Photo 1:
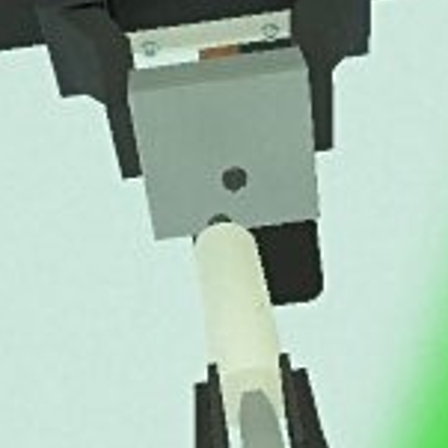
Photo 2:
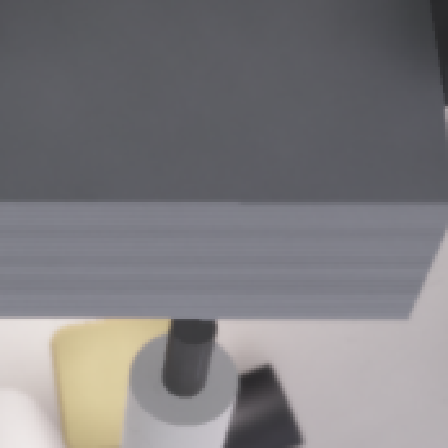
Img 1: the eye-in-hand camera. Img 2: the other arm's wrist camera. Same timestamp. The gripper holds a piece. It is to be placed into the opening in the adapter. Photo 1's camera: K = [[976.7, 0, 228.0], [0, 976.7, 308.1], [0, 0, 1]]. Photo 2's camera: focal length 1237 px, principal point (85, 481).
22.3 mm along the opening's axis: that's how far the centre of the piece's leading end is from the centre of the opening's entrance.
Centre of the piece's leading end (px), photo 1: (219, 224)
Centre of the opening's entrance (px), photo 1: (234, 179)
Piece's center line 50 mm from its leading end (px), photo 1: (248, 375)
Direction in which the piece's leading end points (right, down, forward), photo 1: [-0.10, -0.54, 0.83]
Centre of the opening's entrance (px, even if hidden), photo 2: (162, 198)
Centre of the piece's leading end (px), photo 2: (194, 325)
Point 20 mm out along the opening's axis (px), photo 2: (152, 321)
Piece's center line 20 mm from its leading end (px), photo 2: (175, 418)
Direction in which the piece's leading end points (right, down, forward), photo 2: [0.03, -0.44, -0.90]
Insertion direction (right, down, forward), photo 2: [-0.01, -0.41, -0.91]
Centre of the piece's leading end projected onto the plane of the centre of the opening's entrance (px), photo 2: (213, 188)
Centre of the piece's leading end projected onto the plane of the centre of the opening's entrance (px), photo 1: (214, 178)

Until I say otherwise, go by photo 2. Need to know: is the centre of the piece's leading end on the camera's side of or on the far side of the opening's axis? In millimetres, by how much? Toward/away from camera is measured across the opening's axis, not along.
Far side, 1.5 mm

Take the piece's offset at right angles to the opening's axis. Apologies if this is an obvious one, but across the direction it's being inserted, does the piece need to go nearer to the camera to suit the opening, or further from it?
nearer

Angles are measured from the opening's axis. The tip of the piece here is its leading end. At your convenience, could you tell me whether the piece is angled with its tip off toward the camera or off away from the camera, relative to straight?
Away

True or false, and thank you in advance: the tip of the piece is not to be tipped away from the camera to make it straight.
True

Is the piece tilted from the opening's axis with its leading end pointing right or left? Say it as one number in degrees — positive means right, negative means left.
2
